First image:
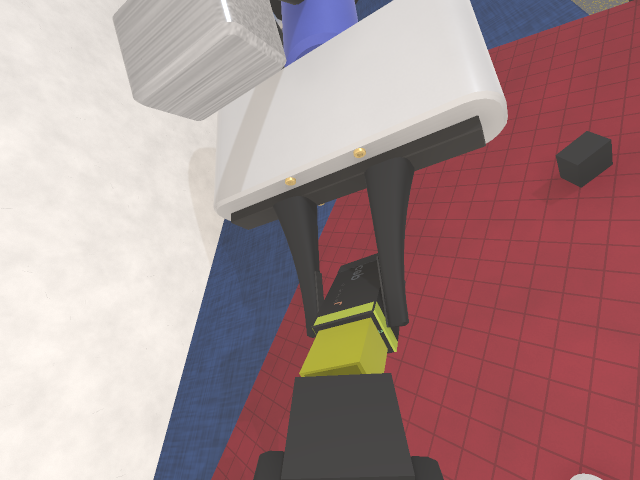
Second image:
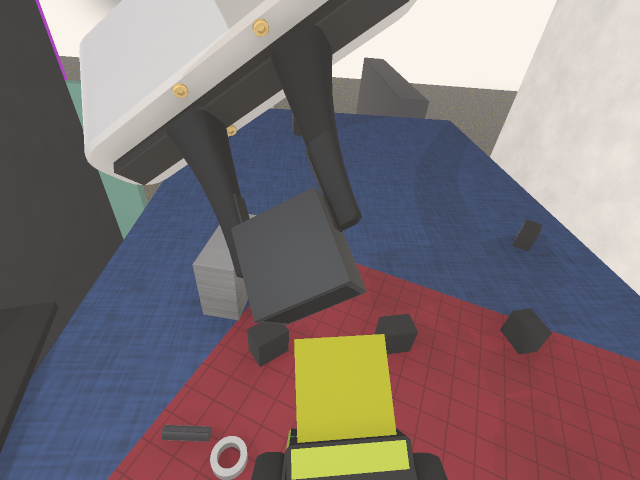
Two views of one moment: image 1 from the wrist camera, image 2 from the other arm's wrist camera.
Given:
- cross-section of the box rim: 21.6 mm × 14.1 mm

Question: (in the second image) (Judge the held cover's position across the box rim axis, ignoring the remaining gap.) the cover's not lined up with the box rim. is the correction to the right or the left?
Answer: to the right

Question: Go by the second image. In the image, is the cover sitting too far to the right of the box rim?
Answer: No

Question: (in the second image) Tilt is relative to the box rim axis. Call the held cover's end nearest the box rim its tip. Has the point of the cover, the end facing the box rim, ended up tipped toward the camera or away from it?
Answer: Toward the camera

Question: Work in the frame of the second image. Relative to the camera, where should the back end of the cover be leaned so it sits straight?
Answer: Toward the camera

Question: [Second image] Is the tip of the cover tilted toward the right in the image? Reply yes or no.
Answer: yes

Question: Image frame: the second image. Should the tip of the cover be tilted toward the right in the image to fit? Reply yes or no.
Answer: no

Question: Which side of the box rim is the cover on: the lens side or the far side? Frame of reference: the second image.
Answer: the lens side

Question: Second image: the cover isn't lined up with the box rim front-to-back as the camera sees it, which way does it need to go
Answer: back, away from the camera

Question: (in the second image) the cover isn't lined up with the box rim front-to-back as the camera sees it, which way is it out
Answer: forward, toward the camera
